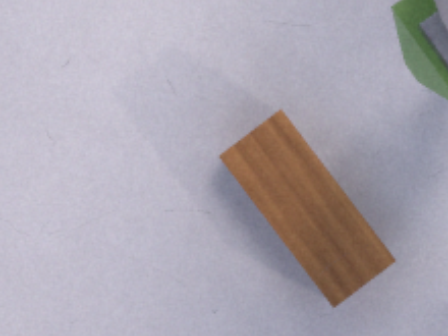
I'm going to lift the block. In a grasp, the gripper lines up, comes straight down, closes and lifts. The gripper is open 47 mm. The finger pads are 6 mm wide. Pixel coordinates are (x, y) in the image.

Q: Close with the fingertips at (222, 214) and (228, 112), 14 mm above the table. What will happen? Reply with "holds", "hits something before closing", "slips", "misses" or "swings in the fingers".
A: slips
